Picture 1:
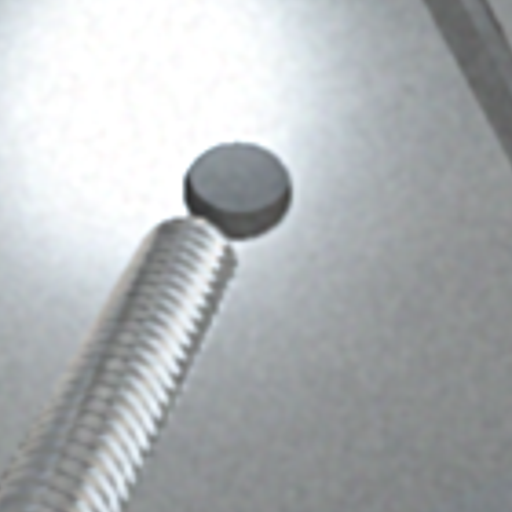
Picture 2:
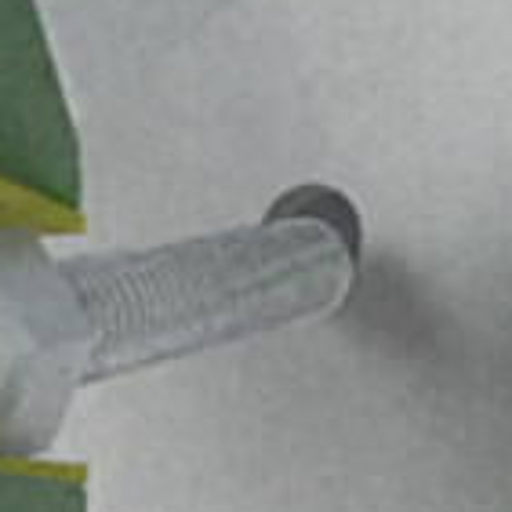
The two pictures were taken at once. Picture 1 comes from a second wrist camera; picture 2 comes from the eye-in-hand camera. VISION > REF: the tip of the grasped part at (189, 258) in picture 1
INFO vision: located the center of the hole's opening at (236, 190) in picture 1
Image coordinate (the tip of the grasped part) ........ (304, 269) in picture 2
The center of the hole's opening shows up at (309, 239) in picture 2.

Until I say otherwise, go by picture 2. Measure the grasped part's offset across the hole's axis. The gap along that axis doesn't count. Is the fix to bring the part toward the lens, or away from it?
Away from the lens, 4.1 mm.

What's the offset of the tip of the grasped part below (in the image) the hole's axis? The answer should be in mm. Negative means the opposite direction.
2.8

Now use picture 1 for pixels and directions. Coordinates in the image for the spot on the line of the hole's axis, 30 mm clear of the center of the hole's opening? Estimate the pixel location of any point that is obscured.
(216, 360)

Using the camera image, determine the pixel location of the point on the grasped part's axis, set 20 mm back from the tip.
(127, 374)

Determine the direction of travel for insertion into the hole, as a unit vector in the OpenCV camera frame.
[0.01, -0.29, 0.96]

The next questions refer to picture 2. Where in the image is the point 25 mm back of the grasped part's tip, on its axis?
(191, 294)

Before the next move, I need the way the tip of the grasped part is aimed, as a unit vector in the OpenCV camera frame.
[0.53, -0.22, 0.82]

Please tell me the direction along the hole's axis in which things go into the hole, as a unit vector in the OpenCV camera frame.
[0.54, -0.03, 0.84]

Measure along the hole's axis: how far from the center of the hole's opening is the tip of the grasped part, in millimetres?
8.3 mm

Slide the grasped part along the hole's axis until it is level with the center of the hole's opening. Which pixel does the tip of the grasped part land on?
(336, 277)

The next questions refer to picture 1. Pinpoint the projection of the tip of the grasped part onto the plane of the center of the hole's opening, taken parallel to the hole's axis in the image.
(196, 216)

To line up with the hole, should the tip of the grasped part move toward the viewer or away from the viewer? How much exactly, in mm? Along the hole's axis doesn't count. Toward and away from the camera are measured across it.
Toward, 3.4 mm
